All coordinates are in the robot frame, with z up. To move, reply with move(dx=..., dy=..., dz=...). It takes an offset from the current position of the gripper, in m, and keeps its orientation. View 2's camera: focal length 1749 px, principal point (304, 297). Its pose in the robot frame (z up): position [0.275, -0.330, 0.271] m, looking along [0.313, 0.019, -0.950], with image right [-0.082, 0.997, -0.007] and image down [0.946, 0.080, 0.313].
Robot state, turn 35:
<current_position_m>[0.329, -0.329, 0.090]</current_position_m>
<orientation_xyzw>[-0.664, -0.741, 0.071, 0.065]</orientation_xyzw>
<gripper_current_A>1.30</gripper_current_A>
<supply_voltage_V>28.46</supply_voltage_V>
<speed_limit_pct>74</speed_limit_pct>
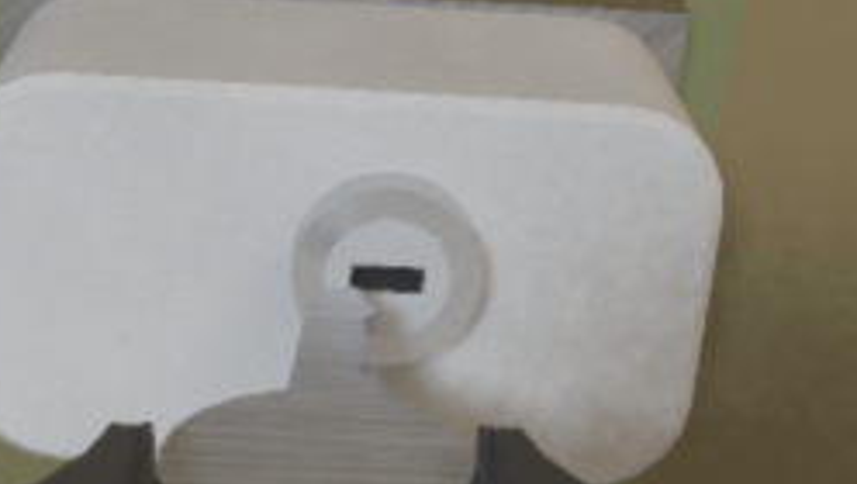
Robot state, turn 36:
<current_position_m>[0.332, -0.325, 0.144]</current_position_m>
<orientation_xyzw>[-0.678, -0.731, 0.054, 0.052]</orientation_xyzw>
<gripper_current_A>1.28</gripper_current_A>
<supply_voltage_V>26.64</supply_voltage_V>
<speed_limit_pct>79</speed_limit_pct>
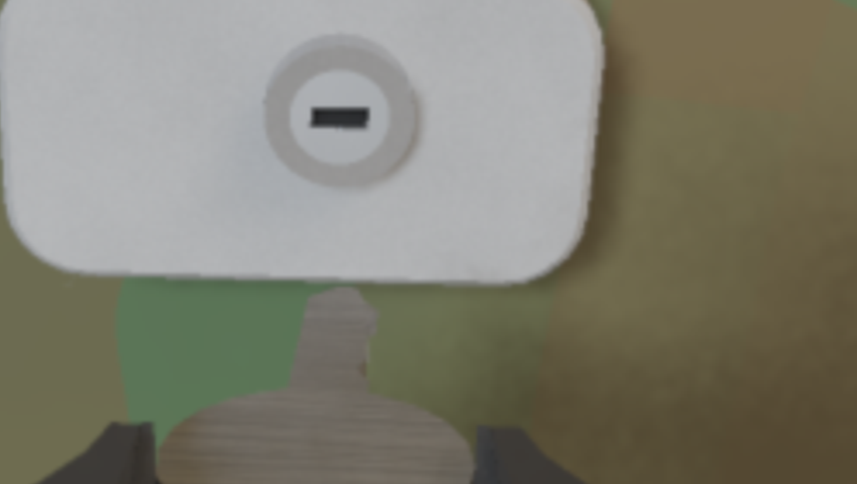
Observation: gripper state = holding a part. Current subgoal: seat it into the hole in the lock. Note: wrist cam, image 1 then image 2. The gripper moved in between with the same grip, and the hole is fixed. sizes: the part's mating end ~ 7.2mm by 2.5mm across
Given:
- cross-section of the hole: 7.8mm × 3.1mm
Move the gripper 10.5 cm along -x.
move(dx=-0.105, dy=0.000, dz=0.000)
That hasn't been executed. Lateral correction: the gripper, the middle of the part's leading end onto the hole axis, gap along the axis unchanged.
move(dx=0.004, dy=0.000, dz=-0.001)
